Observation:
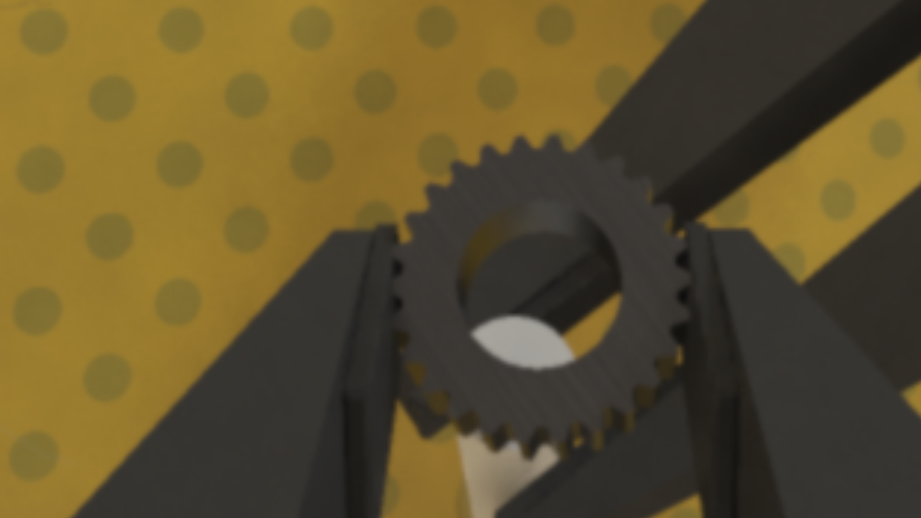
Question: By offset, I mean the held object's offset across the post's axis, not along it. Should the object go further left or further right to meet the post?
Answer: left

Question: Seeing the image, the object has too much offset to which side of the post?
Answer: The right

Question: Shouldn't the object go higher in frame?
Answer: No

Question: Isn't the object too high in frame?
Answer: Yes

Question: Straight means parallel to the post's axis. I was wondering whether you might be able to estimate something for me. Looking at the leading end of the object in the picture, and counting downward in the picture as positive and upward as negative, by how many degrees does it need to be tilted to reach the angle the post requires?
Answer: +4°

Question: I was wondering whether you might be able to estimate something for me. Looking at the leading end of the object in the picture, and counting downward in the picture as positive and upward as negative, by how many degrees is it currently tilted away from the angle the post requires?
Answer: -4°
